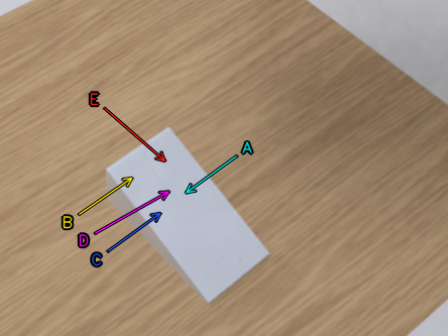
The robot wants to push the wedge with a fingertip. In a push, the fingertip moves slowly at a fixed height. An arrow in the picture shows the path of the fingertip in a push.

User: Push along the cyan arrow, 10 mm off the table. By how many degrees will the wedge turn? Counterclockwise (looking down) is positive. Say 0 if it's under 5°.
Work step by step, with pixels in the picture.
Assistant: The push goes from (236, 156) to (186, 192).
In the picture, it goes mostly left.
The center of mass is at (173, 203).
The push's line passes through the center of mass.
Pushing left, through the center of mass, slides it with almost no turn.
Answer: 0
